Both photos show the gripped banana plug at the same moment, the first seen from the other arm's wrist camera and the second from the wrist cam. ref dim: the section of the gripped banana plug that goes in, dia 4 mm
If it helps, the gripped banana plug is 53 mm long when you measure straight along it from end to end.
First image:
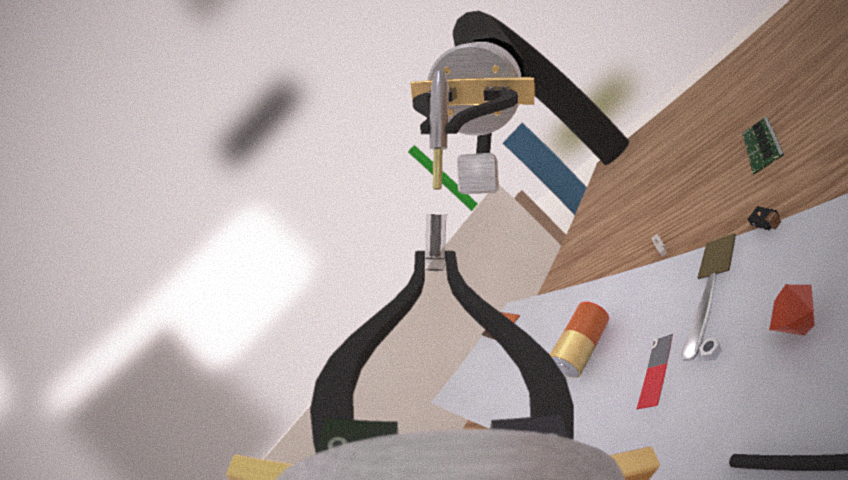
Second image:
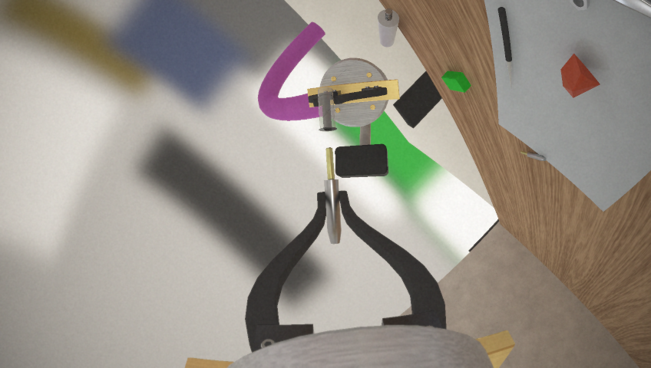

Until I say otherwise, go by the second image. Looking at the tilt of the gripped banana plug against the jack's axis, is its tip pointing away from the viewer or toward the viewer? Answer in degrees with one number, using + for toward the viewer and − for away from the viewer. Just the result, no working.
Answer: 0
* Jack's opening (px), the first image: [436, 214]
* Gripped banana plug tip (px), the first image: [437, 189]
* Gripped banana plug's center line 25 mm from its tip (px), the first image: [438, 132]
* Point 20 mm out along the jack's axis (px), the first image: [437, 168]
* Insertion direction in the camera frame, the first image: [-0.03, 1.00, 0.07]
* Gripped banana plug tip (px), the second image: [329, 147]
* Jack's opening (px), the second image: [327, 129]
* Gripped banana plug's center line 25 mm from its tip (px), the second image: [332, 192]
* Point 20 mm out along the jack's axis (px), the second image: [330, 164]
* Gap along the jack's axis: 10.6 mm
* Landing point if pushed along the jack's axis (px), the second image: [327, 129]
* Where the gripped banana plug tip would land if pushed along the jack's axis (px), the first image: [436, 214]
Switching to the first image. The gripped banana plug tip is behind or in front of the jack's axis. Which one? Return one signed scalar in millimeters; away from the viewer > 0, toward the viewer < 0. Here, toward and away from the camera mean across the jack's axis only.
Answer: 0.0
